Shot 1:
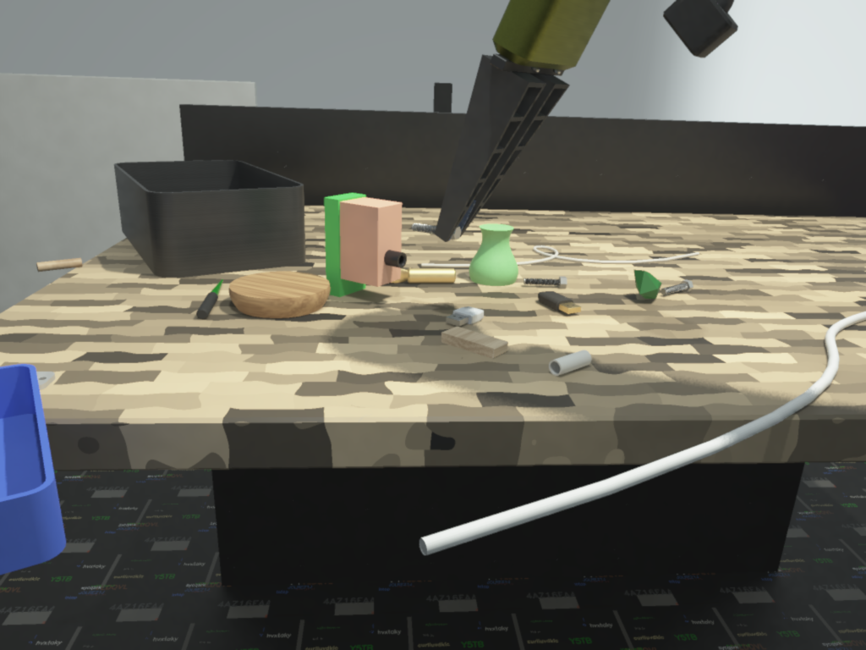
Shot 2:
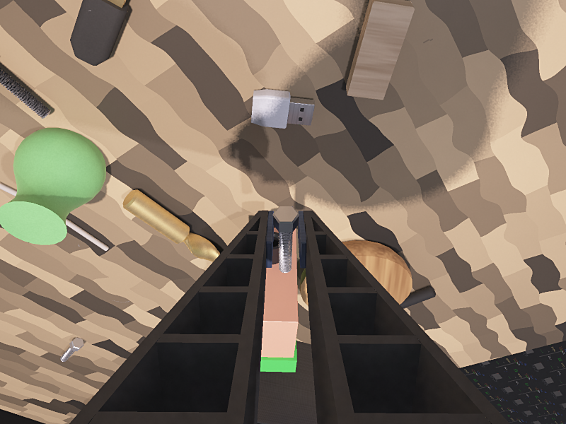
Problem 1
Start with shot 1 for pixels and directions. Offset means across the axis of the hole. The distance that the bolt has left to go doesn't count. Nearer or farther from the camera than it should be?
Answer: nearer
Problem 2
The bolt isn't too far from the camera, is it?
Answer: No, it isn't.
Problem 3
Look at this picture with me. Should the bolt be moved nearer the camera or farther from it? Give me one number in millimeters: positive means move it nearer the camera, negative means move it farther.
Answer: -13.4 mm
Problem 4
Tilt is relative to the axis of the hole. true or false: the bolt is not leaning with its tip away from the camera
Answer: true
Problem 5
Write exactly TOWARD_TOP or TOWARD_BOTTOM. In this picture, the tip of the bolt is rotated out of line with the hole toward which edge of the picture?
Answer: TOWARD_BOTTOM
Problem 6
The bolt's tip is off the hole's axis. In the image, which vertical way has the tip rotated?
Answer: Down
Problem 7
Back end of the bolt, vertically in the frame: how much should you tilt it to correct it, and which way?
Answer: 1.8°, down
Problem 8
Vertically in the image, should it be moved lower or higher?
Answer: Lower
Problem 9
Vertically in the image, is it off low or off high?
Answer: High
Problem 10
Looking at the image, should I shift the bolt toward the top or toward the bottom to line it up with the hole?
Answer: Shift it toward the bottom of the image.
